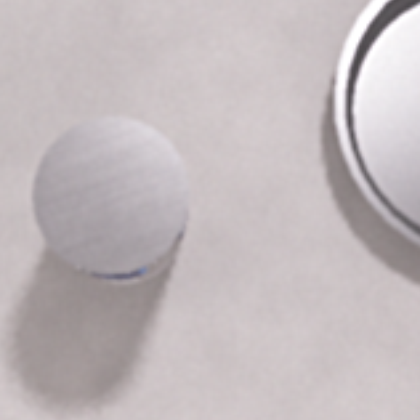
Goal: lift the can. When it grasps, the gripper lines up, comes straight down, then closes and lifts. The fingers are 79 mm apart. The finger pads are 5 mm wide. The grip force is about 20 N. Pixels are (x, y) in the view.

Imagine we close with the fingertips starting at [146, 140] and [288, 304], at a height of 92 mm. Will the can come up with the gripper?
No
